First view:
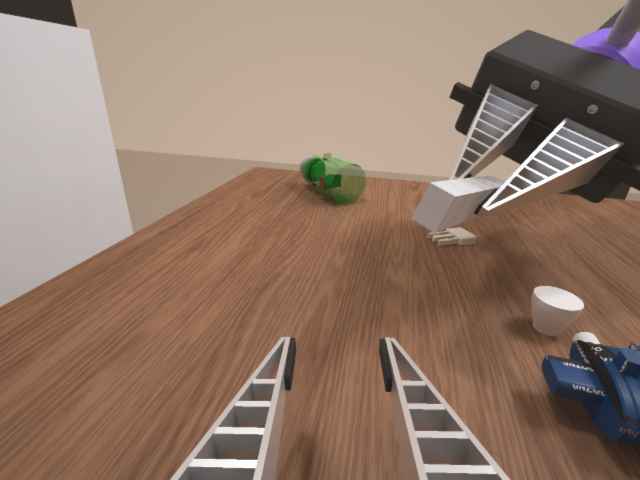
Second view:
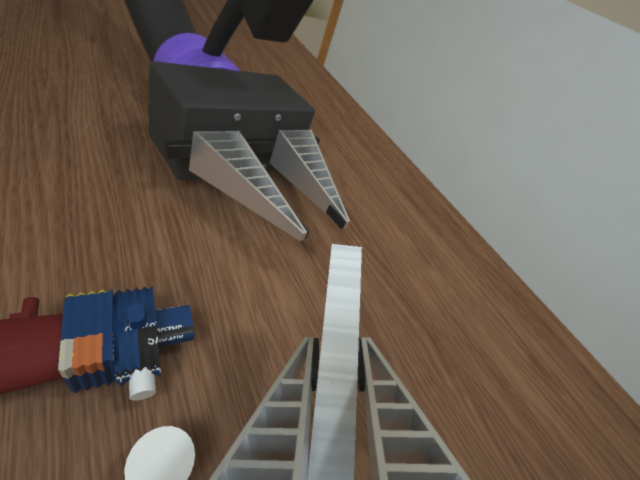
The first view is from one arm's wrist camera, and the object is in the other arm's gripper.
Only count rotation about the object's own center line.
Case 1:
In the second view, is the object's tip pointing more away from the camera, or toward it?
away
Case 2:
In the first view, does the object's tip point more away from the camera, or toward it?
toward
